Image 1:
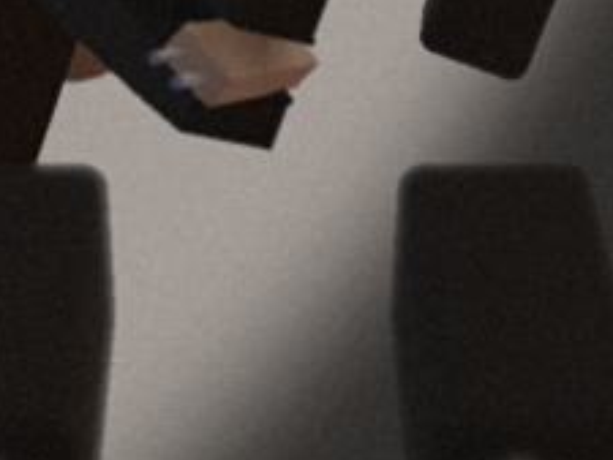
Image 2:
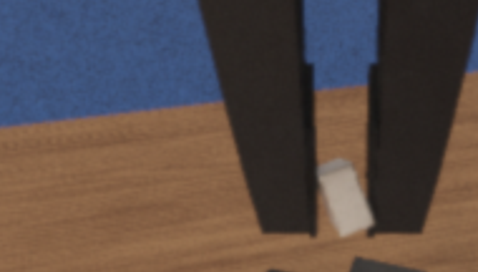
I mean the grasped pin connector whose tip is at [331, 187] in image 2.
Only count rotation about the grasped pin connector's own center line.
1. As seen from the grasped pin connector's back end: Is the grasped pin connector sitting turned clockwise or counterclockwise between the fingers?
Counterclockwise
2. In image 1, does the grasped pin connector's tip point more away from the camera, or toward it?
Toward
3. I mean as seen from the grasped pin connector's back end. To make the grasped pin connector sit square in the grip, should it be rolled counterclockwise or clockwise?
Clockwise
